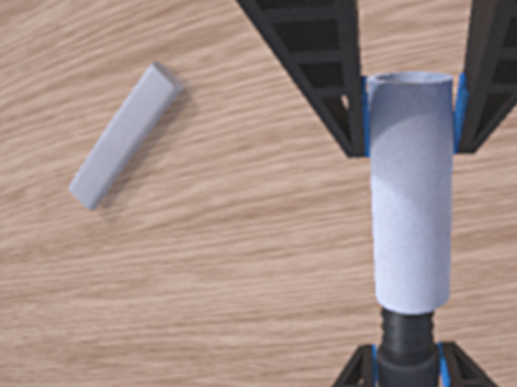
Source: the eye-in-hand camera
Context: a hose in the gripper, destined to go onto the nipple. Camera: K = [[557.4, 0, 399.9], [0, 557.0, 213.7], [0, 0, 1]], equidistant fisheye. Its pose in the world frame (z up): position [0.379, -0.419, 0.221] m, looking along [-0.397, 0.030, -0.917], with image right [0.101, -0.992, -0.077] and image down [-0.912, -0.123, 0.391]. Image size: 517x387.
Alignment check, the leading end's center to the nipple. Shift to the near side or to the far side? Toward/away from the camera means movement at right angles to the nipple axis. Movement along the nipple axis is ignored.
Far side
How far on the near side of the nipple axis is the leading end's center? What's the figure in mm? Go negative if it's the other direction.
9
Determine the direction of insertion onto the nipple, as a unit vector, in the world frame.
[-0.99, -0.12, 0.02]
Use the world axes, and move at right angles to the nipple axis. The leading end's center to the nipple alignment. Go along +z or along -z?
-z
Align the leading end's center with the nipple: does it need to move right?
No
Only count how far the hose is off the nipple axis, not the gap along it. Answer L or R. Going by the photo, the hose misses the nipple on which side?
R
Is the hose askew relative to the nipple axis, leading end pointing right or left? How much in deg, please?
0°
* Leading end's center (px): (413, 294)
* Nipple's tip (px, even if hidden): (407, 300)
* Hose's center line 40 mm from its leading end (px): (411, 111)
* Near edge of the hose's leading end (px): (413, 314)
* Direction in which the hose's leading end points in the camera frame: [0.02, 0.93, 0.37]
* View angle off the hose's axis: 60°
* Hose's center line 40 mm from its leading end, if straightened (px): (411, 111)
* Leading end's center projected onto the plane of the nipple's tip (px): (413, 321)
